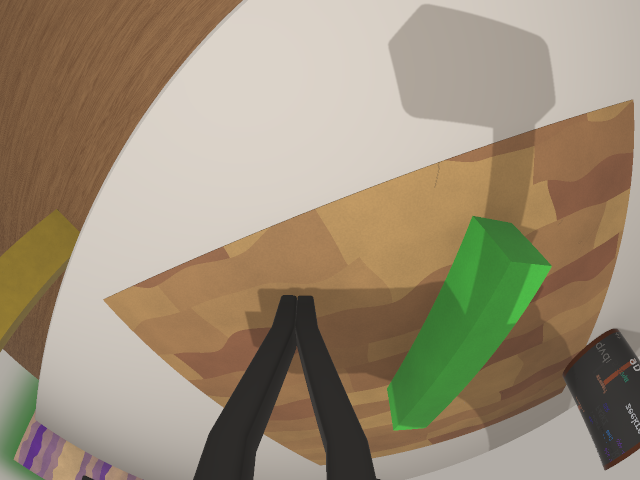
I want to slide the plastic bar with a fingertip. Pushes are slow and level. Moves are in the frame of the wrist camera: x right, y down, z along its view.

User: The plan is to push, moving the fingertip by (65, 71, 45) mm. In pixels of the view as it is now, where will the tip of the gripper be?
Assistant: (404, 394)

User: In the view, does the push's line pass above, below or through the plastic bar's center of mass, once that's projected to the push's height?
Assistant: Below it

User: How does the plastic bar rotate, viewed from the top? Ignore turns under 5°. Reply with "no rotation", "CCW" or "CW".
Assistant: CCW
